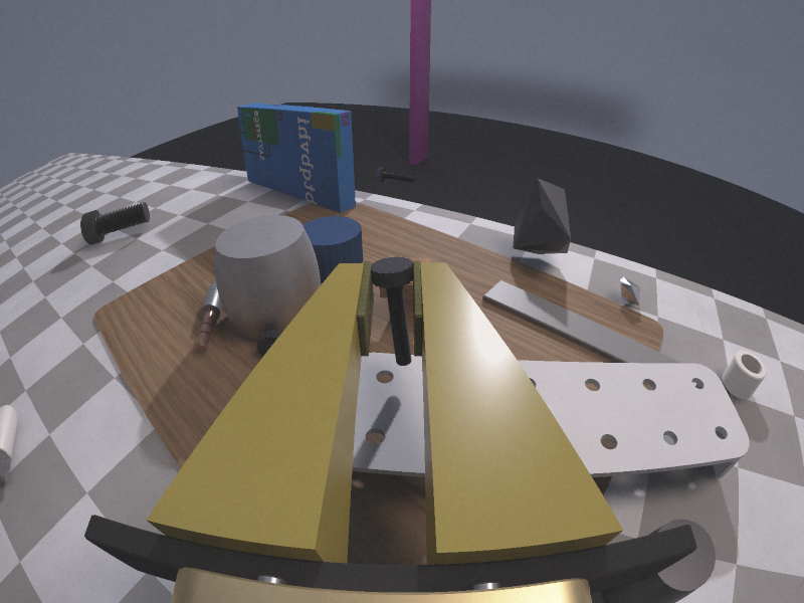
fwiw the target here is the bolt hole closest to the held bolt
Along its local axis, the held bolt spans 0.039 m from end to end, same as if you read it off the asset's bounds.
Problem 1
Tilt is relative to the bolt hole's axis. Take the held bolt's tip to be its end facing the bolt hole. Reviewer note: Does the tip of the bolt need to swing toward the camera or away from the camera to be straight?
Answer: The tip needs to swing 10° away from the camera.
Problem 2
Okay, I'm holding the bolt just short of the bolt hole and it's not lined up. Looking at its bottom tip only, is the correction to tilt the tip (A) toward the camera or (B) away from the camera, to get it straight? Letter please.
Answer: B
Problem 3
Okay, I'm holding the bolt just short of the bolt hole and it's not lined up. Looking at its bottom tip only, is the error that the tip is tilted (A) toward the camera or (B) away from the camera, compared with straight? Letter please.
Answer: A
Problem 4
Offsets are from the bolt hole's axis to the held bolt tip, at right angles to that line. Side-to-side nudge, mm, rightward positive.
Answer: -7.4 mm
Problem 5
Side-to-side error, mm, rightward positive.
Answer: 7.4 mm
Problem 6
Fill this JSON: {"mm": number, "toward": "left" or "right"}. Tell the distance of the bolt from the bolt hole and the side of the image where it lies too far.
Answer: {"mm": 7.4, "toward": "right"}
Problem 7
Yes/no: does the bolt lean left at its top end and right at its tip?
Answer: yes
